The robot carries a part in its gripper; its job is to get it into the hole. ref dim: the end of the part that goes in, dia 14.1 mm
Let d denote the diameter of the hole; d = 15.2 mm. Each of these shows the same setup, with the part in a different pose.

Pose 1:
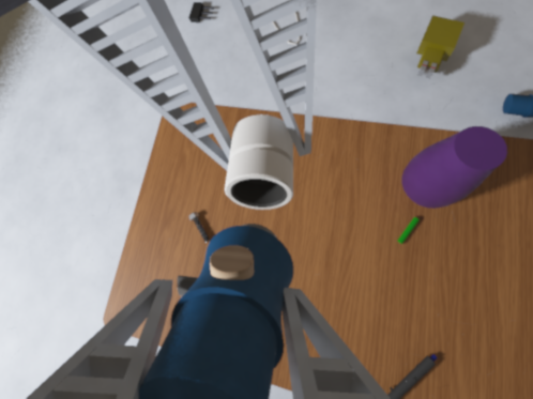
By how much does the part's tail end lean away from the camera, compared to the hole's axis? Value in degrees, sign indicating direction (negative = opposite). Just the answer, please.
-32.9
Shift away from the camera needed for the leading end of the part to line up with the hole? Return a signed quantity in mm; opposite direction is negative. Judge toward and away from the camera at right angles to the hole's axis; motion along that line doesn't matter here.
0.0
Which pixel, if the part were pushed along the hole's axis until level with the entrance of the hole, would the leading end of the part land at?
[258, 193]
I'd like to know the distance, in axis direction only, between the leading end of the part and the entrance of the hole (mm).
15.6

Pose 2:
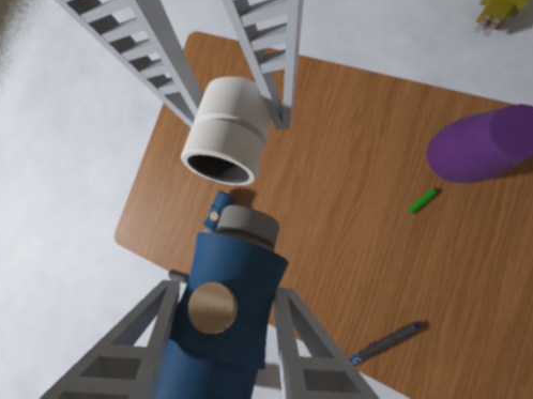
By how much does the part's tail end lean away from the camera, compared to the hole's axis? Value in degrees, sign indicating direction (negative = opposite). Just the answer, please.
-0.1
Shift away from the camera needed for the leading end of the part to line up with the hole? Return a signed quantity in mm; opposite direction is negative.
1.9
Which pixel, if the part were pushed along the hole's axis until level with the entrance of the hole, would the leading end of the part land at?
[261, 179]
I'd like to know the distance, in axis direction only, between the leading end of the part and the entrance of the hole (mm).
9.8

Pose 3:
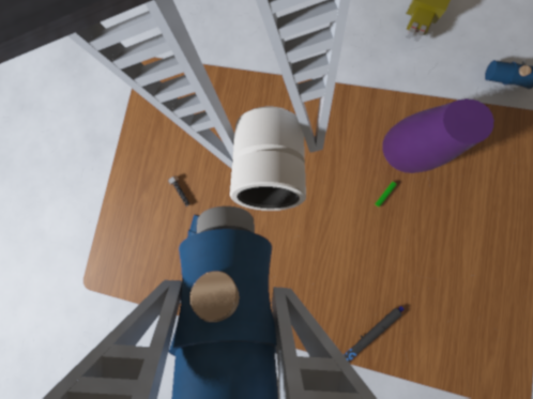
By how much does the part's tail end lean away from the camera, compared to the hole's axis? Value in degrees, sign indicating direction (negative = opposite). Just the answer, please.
-10.6
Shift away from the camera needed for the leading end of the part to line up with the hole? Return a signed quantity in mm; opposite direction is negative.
2.1
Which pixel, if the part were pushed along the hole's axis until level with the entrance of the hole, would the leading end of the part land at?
[228, 193]
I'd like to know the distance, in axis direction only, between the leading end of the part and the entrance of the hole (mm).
7.0

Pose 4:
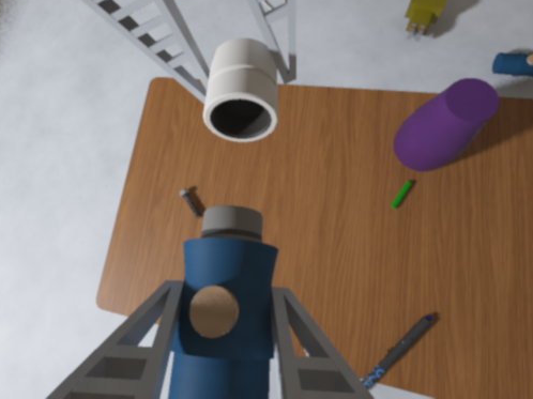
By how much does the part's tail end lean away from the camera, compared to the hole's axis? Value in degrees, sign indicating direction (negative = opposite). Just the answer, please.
9.7
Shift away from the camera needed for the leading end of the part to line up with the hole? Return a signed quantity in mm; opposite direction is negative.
-5.7
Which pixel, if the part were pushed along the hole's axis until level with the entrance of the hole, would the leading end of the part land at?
[239, 133]
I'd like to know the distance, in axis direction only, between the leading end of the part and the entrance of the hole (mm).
24.4
